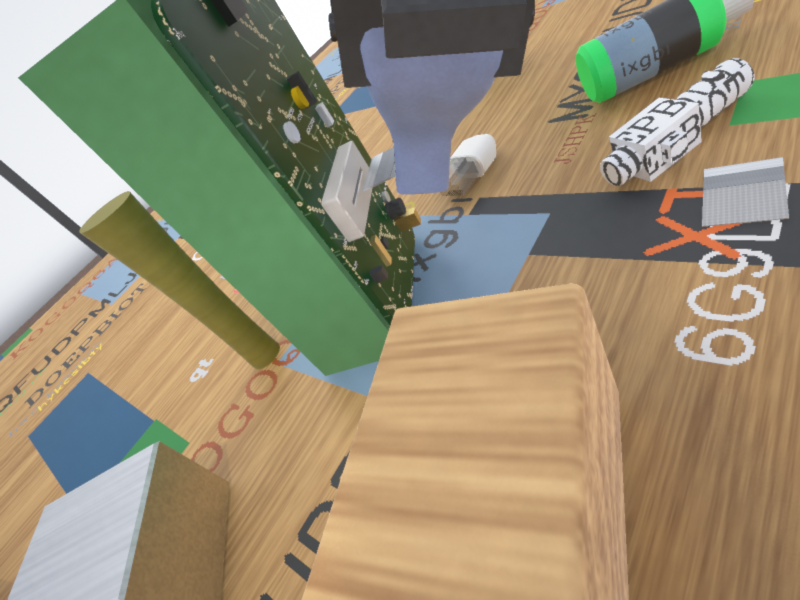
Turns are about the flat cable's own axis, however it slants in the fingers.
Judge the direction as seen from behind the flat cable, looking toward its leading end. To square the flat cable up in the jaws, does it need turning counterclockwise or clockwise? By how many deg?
Counterclockwise, 15 degrees
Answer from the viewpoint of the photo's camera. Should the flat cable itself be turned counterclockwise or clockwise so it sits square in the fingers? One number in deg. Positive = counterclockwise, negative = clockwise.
+15
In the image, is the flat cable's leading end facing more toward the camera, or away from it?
Away
